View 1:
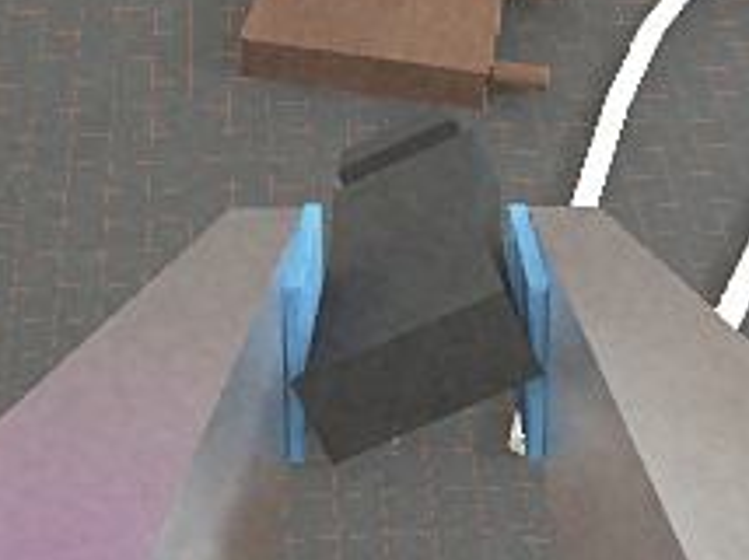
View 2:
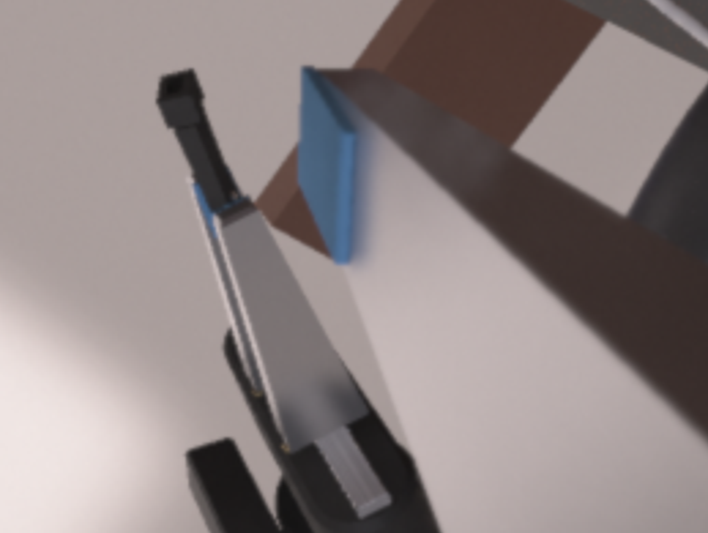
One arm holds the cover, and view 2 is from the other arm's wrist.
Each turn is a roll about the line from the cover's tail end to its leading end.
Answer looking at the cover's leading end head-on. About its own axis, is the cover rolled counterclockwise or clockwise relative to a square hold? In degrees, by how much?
Clockwise, 25°
